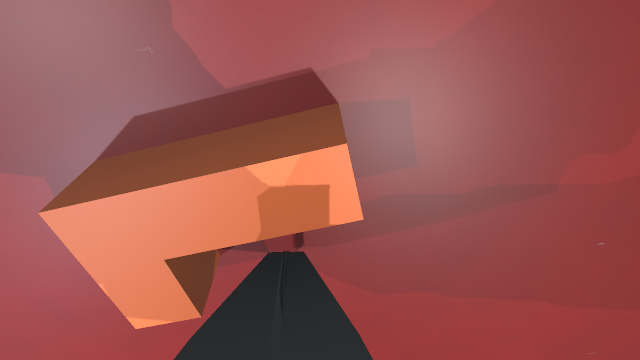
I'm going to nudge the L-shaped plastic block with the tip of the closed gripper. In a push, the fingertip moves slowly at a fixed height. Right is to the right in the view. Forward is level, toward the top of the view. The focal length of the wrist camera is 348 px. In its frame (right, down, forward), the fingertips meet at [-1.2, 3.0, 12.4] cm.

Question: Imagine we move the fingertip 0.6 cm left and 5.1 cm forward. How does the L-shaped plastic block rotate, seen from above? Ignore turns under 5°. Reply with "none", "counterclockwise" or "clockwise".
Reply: counterclockwise

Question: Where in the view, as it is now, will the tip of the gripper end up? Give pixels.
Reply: [255, 134]

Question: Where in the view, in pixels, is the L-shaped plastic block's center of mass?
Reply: [202, 208]
